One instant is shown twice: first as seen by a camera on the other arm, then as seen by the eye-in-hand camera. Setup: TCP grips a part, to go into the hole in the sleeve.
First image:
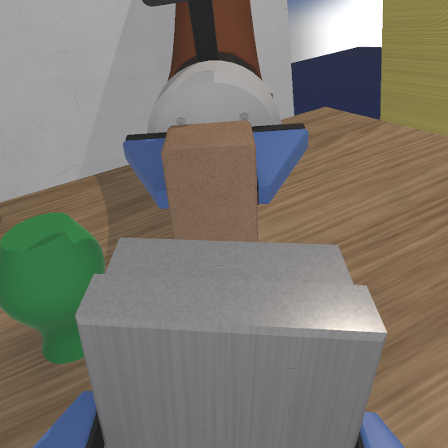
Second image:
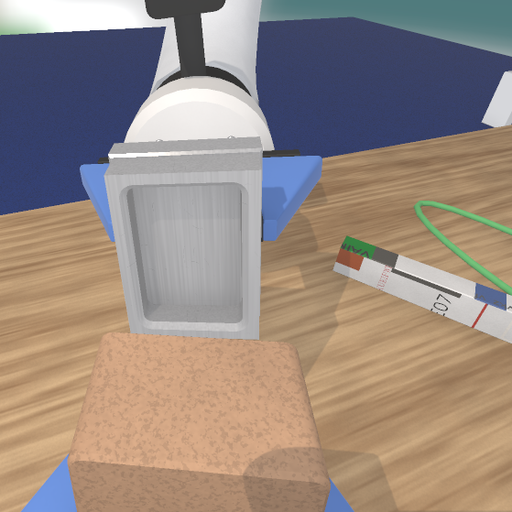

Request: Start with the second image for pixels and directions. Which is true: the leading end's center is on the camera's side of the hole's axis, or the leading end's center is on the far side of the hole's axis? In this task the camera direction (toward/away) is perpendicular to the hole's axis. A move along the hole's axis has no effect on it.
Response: camera's side
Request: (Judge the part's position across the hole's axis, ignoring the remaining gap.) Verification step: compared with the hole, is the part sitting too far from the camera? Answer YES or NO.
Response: NO
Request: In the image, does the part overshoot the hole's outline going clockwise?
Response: Yes.
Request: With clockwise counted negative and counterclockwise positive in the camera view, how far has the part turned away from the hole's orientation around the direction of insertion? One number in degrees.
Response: -4°
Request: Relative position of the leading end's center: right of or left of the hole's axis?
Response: right
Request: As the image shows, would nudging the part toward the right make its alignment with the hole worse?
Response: Yes
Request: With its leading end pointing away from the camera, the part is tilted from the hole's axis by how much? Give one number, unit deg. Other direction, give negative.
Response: 1
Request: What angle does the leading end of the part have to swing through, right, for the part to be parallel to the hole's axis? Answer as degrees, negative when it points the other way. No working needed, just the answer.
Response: 1
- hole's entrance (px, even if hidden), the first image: (224, 346)
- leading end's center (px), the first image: (212, 209)
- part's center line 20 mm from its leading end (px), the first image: (213, 183)
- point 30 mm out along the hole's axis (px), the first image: (225, 266)
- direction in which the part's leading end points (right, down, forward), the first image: [-0.06, 0.45, -0.89]
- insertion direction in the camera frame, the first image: [-0.09, 0.44, -0.90]
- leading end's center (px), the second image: (195, 434)
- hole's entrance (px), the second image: (187, 263)
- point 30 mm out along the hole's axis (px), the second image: (181, 332)
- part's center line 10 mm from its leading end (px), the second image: (194, 485)
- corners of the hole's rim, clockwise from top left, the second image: (124, 191), (241, 187), (243, 327), (144, 325)
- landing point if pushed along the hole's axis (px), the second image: (203, 258)
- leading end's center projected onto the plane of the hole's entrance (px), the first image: (204, 339)
